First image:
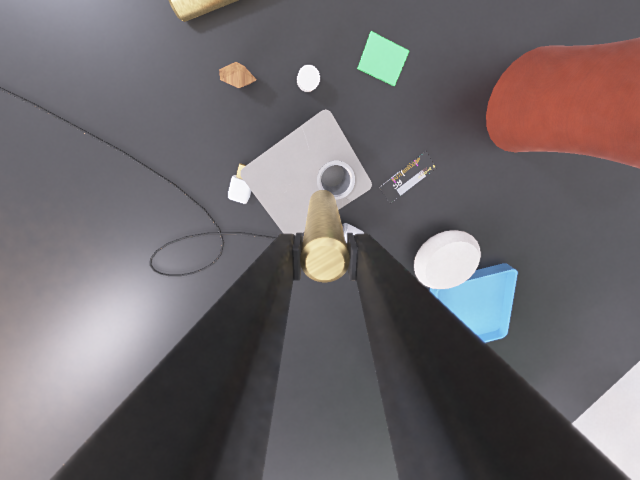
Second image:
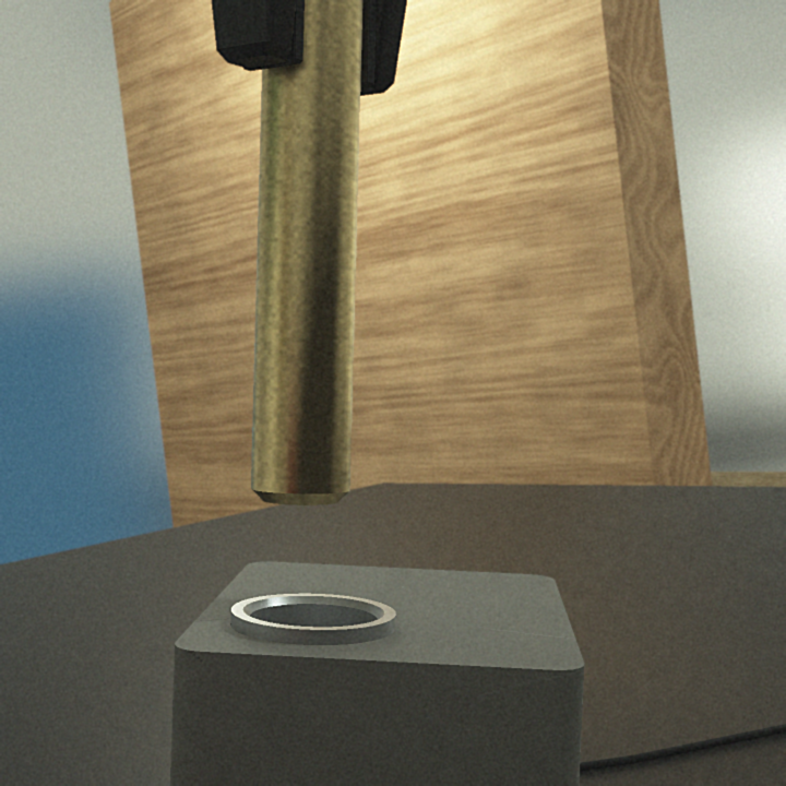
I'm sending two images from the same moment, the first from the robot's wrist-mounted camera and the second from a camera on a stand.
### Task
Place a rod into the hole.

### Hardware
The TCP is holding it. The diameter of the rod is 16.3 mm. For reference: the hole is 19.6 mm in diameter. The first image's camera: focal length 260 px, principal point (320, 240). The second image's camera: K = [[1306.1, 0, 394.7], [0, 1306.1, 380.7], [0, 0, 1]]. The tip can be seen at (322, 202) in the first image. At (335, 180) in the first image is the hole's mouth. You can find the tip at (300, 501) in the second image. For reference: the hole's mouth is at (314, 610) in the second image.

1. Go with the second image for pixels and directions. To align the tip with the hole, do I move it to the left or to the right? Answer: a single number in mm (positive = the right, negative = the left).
+3
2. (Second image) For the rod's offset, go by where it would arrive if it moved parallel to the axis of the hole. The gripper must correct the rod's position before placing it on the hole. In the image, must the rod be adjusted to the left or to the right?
To the right
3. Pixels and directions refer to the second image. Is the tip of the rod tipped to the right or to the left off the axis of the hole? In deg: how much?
0.6° right
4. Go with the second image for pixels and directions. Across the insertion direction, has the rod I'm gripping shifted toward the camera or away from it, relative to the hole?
It has shifted away from the camera.
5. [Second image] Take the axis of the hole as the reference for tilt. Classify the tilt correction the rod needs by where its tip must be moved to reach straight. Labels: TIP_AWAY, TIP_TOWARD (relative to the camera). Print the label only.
TIP_AWAY
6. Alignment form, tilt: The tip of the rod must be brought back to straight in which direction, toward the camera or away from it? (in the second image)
The tip must be brought back 2.2° away from the camera.
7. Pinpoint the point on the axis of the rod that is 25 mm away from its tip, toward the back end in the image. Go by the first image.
(323, 213)
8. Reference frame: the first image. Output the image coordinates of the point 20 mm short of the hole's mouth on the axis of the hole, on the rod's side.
(338, 184)
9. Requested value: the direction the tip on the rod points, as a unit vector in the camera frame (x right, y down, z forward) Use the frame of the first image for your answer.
[0.00, -0.37, 0.93]
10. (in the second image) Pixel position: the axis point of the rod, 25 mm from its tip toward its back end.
(304, 349)
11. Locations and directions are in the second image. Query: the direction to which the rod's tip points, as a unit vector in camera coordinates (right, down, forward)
[-0.03, 1.00, 0.00]
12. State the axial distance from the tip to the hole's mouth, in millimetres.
15
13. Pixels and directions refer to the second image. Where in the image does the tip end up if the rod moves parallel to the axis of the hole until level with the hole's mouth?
(297, 590)
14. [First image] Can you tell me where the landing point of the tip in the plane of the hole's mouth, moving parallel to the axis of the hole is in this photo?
(321, 197)
